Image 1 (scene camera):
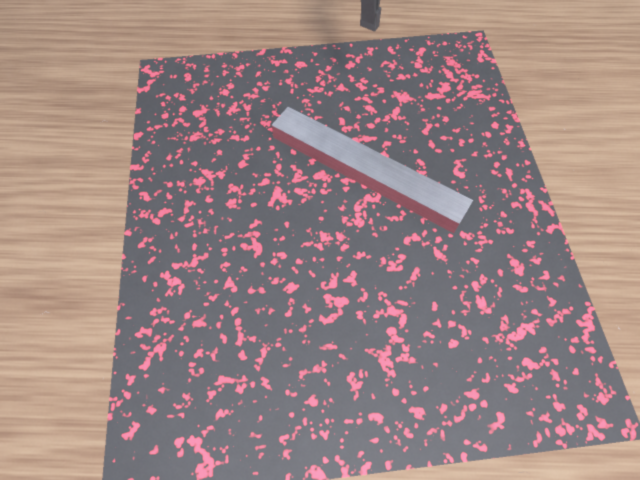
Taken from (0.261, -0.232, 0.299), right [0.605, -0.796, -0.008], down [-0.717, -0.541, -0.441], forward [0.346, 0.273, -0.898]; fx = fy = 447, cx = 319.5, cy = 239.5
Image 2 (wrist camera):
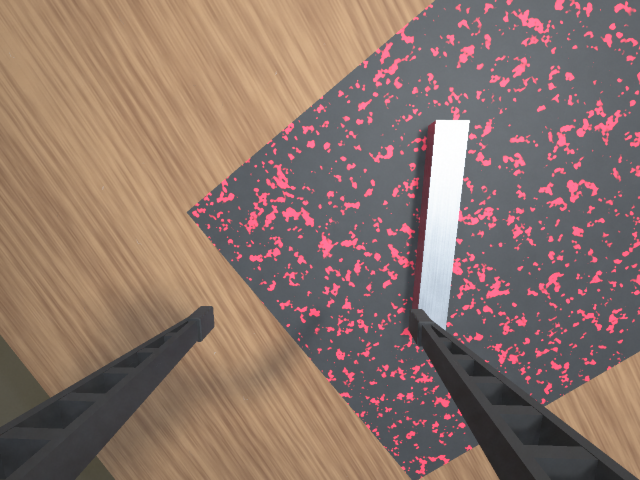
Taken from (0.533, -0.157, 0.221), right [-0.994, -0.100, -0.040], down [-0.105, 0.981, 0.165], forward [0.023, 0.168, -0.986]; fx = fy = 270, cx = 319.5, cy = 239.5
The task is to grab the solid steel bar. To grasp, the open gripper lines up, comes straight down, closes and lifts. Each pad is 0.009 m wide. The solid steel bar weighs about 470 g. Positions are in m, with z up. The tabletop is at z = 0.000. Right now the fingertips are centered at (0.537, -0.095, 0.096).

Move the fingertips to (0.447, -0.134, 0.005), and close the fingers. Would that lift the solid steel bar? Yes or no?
Yes

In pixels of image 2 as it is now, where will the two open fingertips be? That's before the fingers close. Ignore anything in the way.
(374, 233) and (498, 234)

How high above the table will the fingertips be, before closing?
0.005 m

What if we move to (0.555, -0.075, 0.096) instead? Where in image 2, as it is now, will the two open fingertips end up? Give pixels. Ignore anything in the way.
(179, 348) and (367, 352)

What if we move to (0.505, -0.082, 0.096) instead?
(275, 347) and (469, 351)

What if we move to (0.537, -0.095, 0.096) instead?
(213, 317) and (409, 320)

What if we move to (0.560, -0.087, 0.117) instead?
(140, 350) and (366, 355)

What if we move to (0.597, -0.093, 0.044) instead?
(161, 278) and (299, 279)

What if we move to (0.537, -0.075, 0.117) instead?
(191, 381) and (415, 387)

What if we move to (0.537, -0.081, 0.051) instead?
(241, 307) and (386, 309)

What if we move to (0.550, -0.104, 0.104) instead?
(179, 304) and (388, 307)
